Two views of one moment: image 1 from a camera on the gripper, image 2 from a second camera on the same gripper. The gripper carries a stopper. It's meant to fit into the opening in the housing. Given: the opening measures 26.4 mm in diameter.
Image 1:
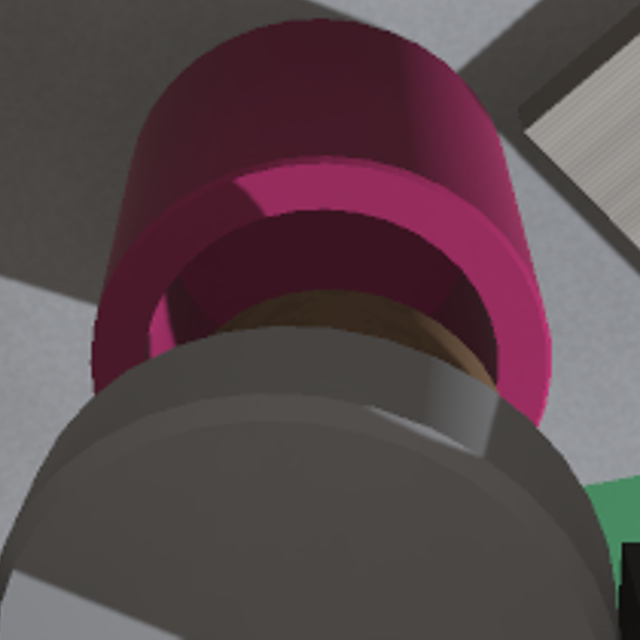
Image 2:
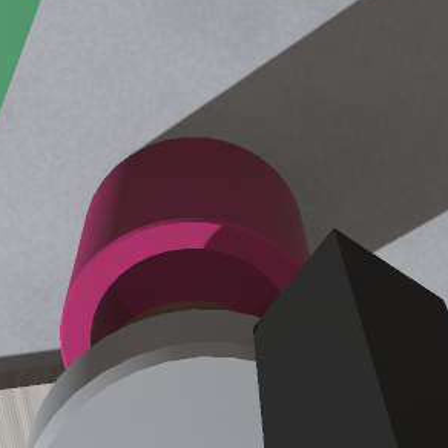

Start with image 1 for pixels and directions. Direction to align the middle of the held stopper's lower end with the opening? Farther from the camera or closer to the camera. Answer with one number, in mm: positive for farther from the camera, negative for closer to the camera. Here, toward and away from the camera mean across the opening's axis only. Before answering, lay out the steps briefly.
Image 1: leading end at [339, 443], opening at [321, 370]
Image 2: leading end at [188, 392], opening at [192, 341]
Let g be the gap along the axis, d the offset away from image 1's camera, and s the offset to the right in image 1
s ≈ 1.2 mm
In image 1 it looks 4.9 mm out along the axis: 0.52 g + 0.85 d - 0.01 s = 4.9
In image 2 it looks 6.0 mm out along the axis: 0.53 g - 0.46 d + 0.71 s = 6.0
Solving: g = 9.6 mm, d = -0.1 mm
So: 0.1

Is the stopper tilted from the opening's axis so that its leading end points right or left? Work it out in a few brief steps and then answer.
Leading end at [339, 443]
10 mm back along its center line: [323, 532]
If it were straight, that would be at [342, 534]
The difference has a component of 19.3 px left
At about 15.74 px/mm, that's 19.3 / 15.74 = 1.2 mm
Its tail end leans asin(1.2 / 10) = 7° that way, so its leading end points right
So: right
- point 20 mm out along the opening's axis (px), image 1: [324, 540]
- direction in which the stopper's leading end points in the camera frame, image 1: [0.12, -0.27, 0.95]
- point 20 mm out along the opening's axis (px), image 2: [191, 440]
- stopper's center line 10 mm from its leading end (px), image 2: [194, 438]
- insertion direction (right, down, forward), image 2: [0.00, -0.29, 0.96]
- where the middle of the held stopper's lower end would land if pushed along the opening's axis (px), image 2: [188, 348]
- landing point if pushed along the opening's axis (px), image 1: [337, 368]

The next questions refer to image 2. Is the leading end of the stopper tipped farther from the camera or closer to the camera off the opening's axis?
farther
